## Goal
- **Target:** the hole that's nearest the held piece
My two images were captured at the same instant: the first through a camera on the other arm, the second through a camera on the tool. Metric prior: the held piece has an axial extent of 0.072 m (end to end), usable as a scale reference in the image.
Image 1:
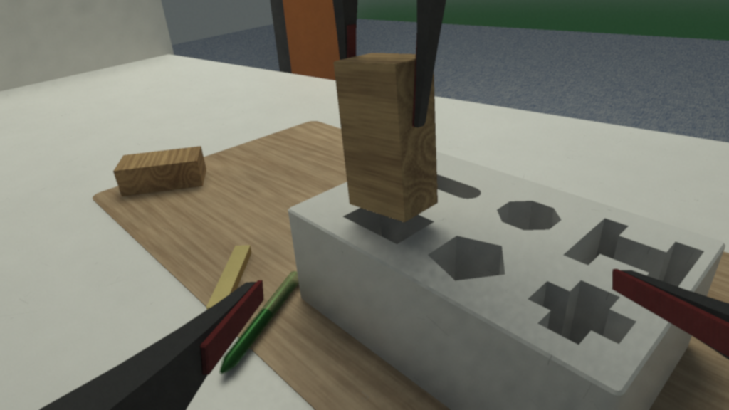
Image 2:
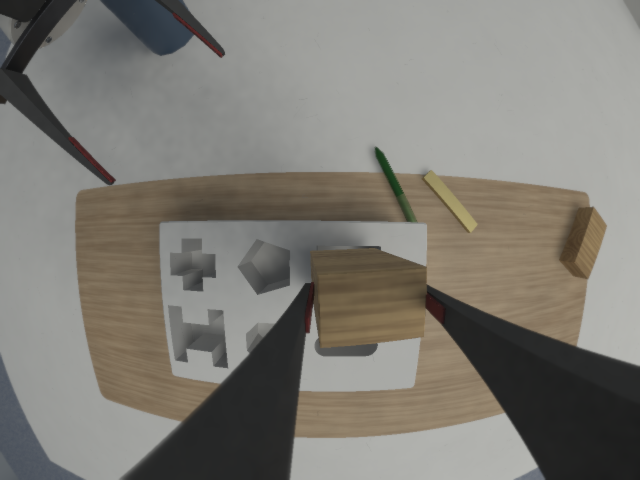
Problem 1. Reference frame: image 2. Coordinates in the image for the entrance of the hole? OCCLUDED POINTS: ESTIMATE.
[348, 268]

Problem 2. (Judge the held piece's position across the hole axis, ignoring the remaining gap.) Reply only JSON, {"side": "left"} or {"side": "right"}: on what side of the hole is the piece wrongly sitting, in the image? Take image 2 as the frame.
{"side": "left"}

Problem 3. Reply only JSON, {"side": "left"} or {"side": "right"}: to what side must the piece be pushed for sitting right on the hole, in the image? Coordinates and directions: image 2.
{"side": "right"}

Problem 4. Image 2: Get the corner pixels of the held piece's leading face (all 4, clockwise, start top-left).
[310, 251], [373, 248], [373, 290], [312, 293]

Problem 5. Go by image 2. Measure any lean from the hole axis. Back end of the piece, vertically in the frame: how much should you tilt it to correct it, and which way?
2°, up

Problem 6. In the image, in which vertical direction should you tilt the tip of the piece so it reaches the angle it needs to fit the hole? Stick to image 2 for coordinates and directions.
Down

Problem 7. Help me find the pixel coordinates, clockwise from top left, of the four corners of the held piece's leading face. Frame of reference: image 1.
[350, 204], [382, 188], [436, 203], [404, 222]

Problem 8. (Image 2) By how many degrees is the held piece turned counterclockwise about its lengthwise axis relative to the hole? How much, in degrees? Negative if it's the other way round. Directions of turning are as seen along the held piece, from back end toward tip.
3

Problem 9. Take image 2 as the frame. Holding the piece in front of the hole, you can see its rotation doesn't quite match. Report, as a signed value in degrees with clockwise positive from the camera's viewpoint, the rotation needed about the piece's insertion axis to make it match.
+3 degrees

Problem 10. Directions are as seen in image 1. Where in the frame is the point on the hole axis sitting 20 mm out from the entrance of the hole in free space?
[386, 184]

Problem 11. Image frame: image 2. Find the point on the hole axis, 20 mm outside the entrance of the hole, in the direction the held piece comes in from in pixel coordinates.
[351, 273]

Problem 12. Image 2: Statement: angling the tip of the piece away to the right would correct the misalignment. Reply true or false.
true

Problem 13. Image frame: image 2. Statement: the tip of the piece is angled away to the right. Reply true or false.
false

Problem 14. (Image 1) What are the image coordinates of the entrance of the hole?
[387, 219]

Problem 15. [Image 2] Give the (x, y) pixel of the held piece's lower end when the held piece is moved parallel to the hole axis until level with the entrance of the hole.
[342, 268]

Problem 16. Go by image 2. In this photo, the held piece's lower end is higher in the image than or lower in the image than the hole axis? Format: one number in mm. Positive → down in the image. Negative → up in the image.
0.1

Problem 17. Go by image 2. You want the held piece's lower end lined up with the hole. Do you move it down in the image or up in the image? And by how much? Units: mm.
up, 0.1 mm

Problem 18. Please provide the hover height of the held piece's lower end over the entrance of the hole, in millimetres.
10.3 mm

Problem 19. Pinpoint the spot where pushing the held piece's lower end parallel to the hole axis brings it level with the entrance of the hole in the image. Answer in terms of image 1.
[393, 221]

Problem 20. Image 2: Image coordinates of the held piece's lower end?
[343, 271]

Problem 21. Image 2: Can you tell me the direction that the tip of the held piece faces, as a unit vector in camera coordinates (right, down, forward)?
[-0.07, -0.06, 1.00]

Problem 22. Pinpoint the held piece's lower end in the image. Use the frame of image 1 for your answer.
[392, 204]

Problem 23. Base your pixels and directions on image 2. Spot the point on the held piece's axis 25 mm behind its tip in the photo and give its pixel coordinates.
[350, 280]

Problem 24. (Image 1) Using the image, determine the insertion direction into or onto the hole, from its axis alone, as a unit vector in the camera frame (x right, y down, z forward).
[0.05, 0.87, 0.48]

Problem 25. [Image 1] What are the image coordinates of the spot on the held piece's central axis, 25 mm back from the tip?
[389, 157]
